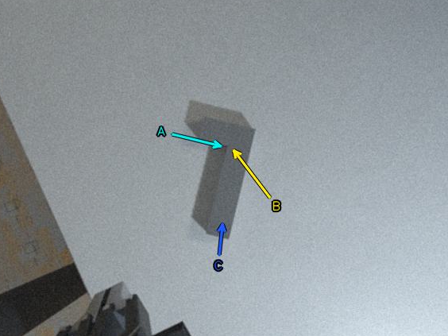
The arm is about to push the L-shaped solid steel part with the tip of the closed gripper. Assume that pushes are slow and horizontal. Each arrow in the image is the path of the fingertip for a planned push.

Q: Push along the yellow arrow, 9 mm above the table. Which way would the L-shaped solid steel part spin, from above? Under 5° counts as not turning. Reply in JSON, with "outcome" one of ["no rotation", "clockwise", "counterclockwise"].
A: {"outcome": "counterclockwise"}

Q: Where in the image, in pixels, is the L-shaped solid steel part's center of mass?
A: (227, 170)

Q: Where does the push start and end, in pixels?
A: From (269, 197) to (234, 150)
